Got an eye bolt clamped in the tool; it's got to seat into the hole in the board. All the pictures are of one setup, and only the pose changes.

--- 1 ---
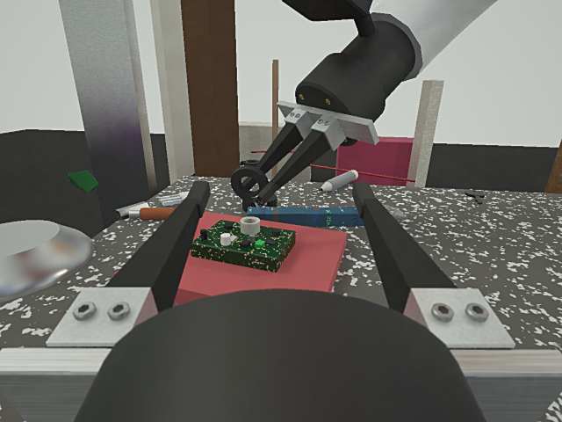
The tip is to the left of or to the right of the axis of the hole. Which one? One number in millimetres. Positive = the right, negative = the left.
11

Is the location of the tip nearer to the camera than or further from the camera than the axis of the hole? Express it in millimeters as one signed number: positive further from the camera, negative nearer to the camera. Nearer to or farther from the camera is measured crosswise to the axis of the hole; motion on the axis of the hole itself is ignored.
8

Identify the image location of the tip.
[262, 205]

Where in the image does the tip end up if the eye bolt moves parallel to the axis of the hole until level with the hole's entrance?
[262, 216]

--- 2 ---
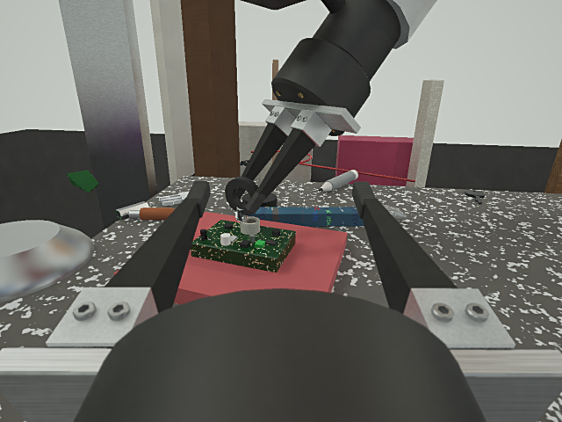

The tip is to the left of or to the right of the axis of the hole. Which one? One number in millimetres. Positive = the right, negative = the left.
-8

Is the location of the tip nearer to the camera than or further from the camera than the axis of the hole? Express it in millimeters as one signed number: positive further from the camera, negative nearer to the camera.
2

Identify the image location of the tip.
[240, 218]

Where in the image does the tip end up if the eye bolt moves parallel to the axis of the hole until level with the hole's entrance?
[240, 219]

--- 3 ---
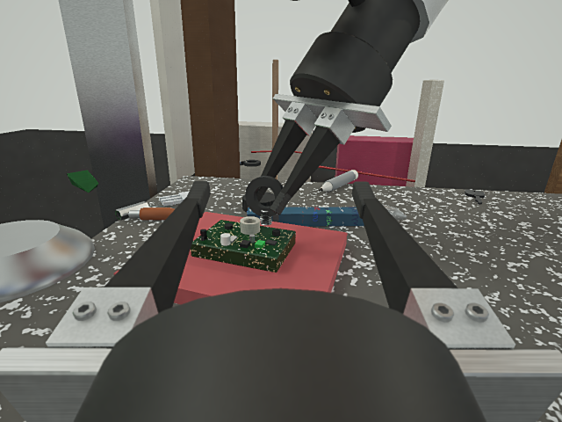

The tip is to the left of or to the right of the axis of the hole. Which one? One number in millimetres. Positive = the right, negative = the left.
13

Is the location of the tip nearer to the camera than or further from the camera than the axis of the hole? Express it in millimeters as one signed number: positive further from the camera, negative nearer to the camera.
-16

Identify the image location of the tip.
[266, 223]

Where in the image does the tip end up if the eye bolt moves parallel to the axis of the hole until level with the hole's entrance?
[266, 227]

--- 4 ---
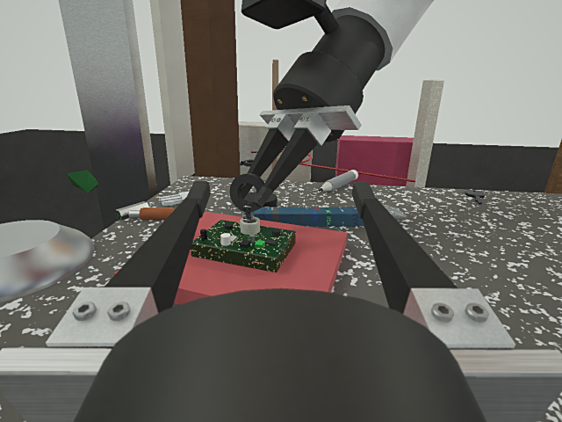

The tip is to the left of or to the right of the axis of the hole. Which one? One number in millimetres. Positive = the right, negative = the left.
-2

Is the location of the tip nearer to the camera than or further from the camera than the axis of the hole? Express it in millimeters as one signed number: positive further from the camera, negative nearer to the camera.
1

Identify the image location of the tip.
[248, 219]

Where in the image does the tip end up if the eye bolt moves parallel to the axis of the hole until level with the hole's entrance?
[248, 219]

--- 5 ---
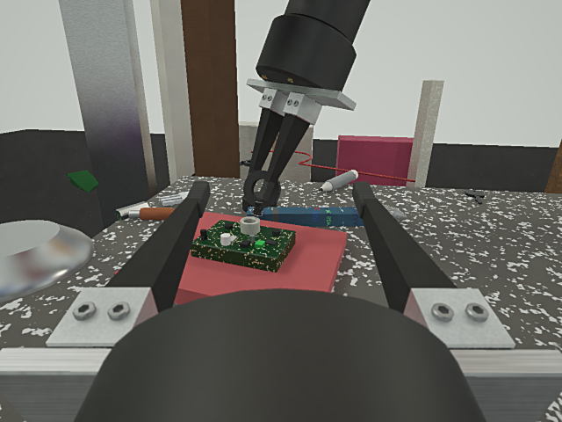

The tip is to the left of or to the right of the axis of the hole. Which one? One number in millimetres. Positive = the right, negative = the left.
6

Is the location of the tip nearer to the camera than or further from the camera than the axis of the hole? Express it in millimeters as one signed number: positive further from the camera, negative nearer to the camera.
4

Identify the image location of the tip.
[256, 215]

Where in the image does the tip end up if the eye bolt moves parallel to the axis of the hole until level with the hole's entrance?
[256, 218]

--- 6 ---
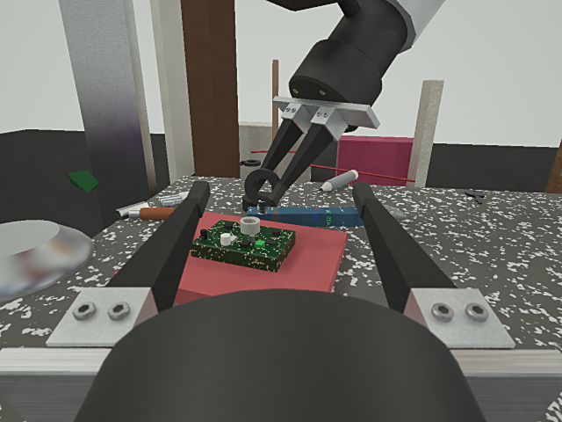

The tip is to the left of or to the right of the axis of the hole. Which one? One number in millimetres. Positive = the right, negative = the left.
11

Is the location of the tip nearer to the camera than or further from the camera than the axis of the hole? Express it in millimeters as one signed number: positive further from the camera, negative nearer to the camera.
7

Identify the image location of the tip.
[262, 212]

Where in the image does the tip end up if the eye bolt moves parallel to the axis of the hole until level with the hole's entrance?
[262, 217]

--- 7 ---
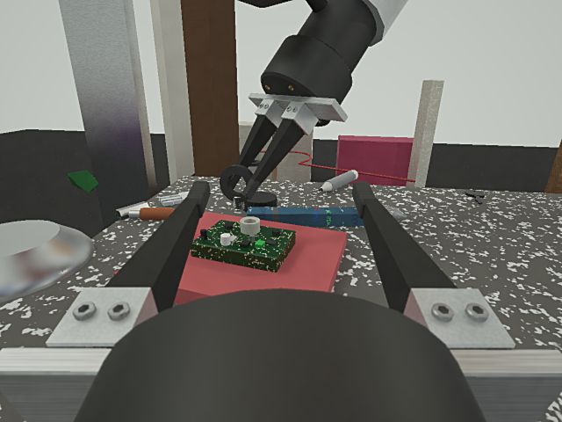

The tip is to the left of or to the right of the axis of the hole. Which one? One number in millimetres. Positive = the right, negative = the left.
-9

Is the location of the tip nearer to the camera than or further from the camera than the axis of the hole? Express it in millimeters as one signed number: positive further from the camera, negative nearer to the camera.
14

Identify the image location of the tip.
[238, 208]

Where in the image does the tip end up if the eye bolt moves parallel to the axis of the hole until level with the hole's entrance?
[239, 214]

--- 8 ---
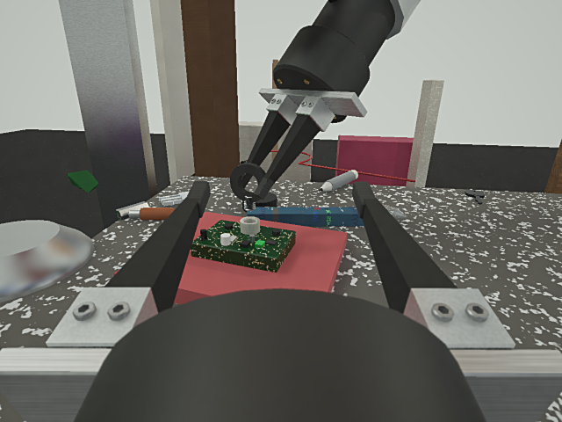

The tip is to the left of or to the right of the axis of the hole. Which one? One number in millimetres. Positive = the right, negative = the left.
0

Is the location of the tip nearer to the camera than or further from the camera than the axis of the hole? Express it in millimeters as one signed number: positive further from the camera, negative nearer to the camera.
0

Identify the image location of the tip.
[249, 208]

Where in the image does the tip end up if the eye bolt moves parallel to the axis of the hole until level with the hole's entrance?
[250, 220]
